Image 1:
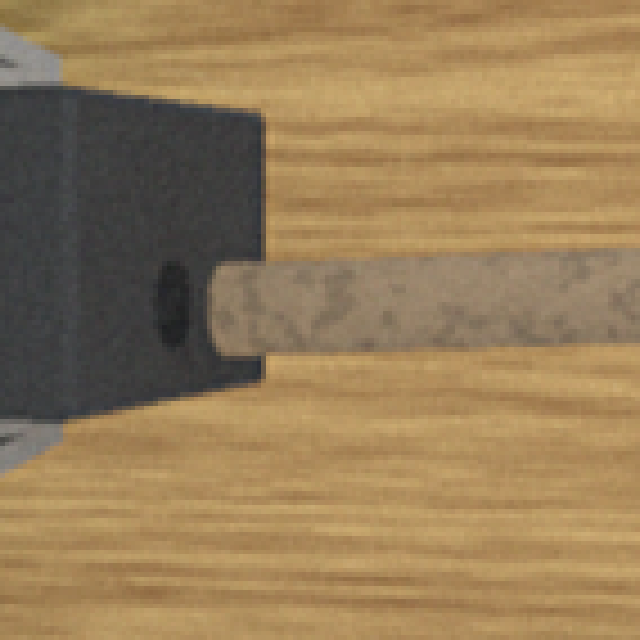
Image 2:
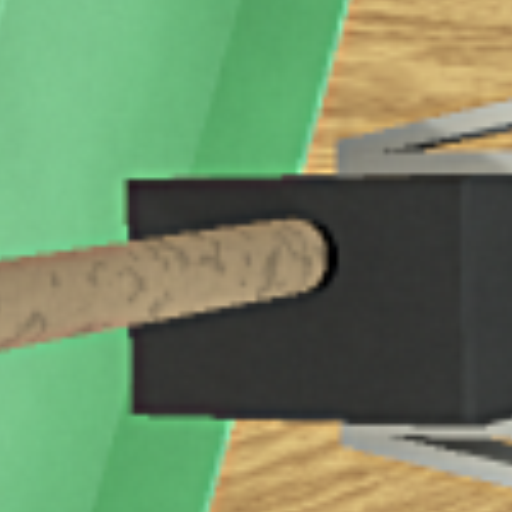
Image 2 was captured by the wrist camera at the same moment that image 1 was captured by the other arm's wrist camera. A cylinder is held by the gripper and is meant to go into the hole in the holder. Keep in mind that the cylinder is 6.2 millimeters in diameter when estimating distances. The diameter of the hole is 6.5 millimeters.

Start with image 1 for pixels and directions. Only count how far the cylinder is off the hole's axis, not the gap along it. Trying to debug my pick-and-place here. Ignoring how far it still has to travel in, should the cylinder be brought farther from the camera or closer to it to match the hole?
Farther
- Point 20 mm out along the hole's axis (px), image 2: (181, 267)
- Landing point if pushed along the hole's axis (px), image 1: (165, 309)

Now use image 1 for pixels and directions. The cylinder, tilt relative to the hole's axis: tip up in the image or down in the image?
Down
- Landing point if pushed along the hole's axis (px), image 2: (319, 253)
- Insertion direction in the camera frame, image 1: [-0.96, 0.00, 0.28]
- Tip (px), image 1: (226, 310)

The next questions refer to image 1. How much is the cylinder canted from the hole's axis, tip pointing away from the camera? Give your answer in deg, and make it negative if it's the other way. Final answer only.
-1
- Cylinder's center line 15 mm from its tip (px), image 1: (438, 302)
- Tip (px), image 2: (293, 255)
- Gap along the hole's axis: 4.5 mm
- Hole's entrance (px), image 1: (173, 304)
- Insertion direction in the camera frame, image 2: [0.44, -0.06, 0.89]
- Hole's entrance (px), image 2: (304, 256)
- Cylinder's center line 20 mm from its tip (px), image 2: (162, 277)

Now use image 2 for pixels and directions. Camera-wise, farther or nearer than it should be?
Nearer

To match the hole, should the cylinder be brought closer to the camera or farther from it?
Farther
